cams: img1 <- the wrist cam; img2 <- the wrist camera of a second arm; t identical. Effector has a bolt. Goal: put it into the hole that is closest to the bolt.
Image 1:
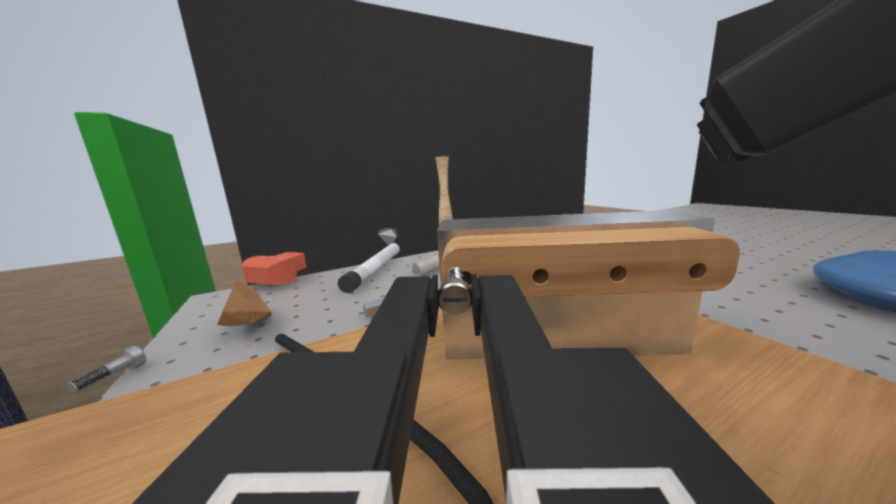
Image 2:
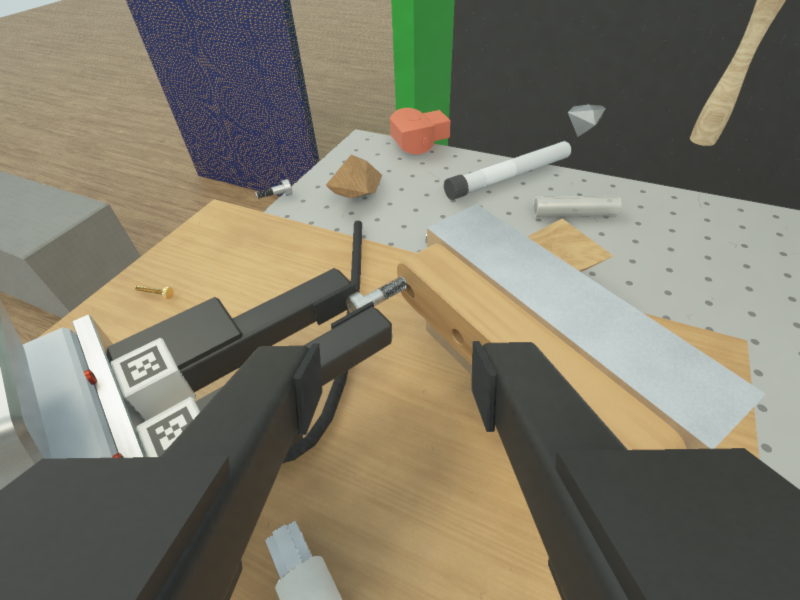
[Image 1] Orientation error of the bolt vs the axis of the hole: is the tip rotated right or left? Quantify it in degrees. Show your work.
Tip at (455, 273)
20 mm back along its center line: (455, 293)
If it were straight, that would be at (452, 294)
The difference has a component of 2.0 px right
At about 2.95 px/mm, that's 2.0 / 2.95 = 0.7 mm
Its rear end leans asin(0.7 / 20) = 2° that way, so its tip points left
Final answer: Left, 2 degrees
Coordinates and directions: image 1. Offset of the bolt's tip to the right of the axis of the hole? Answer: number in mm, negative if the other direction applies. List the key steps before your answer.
Tip at (455, 273), hole at (465, 279)
Gap along the axis ≈ 0.3 mm
Pushed straight in, it lands at (455, 273)
Its miss has a component of 10.0 px left
Scale that way ≈ 2.47 px/mm
Offset = 10.0 / 2.47 = 4.0 mm
Final answer: -4.0
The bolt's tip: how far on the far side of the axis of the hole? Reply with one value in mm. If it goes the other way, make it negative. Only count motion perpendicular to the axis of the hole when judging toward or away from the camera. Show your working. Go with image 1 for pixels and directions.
Image 1: tip at (455, 273), hole at (465, 279)
Image 2: tip at (403, 282), hole at (409, 291)
Let g be the gap along the axis, d the offset away from image 1's camera, and s the offset to the right in image 1
s ≈ -4.0 mm
In image 1 it looks -2.0 mm out along the axis: 0.36 g + 0.93 d + 0.04 s = -2.0
In image 2 it looks 0.4 mm out along the axis: 0.91 g + 0.34 d - 0.22 s = 0.4
Solving: g = 0.2 mm, d = -2.1 mm
Final answer: -2.1
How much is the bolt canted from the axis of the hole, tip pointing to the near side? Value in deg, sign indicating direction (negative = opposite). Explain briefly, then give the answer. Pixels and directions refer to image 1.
Tip at (455, 273)
20 mm back along its center line: (455, 293)
If it were straight, that would be at (452, 294)
The difference has a component of 1.0 px to the near side
At about 2.73 px/mm, that's 1.0 / 2.73 = 0.4 mm
Its rear end leans asin(0.4 / 20) = 1° that way, so its tip points to the far side
Final answer: -1
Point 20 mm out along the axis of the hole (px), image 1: (464, 300)
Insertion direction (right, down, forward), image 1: [0.04, -0.26, 0.97]
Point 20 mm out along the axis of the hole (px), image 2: (369, 313)
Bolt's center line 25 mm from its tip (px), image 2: (353, 310)
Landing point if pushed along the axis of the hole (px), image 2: (404, 282)
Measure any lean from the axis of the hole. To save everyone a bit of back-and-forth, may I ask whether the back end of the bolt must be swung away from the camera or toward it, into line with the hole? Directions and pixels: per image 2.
Away
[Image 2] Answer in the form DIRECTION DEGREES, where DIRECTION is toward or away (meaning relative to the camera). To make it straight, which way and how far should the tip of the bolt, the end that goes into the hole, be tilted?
toward 2
